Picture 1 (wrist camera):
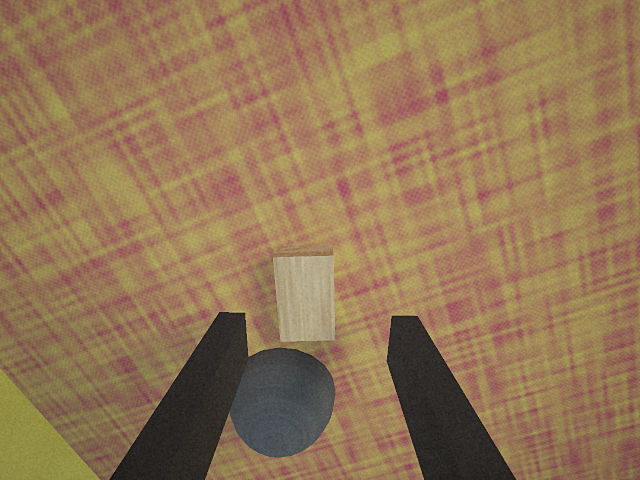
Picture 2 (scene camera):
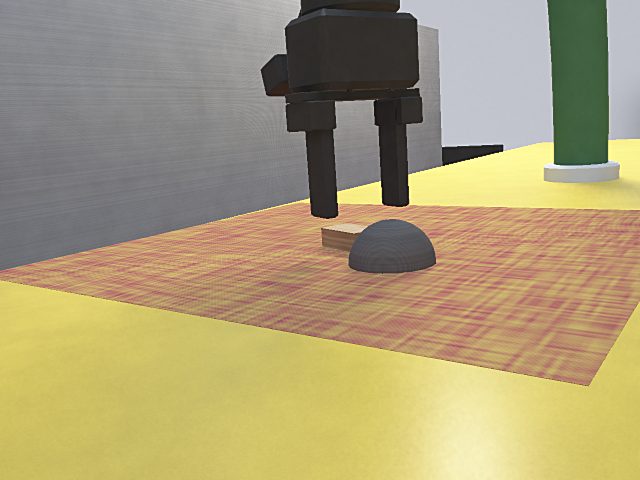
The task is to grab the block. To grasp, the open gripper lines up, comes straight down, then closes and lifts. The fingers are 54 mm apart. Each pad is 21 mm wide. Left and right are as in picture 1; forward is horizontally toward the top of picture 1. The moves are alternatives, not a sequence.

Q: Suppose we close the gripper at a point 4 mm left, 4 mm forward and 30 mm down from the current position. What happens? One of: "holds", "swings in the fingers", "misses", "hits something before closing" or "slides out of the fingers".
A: hits something before closing

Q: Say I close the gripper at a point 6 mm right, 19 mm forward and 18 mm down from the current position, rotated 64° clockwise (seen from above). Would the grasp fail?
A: Yes.

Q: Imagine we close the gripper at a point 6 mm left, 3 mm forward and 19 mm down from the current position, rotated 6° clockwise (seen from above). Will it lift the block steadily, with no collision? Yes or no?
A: Yes

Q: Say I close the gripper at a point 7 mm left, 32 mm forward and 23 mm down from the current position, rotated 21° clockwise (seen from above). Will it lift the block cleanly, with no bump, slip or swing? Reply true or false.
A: false

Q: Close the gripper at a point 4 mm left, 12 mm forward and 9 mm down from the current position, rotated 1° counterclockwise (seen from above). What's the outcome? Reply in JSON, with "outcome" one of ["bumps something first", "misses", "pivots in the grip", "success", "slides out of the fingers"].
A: {"outcome": "misses"}

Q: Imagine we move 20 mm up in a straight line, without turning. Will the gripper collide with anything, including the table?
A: No

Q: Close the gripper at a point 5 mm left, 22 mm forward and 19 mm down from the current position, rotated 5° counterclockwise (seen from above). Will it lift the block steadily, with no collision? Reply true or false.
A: true

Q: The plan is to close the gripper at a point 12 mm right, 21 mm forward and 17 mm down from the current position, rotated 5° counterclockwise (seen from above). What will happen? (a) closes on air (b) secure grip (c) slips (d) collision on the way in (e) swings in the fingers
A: d

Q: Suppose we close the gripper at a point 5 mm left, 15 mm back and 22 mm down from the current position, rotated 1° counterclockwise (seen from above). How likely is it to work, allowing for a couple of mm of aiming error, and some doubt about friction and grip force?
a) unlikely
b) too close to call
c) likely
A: c
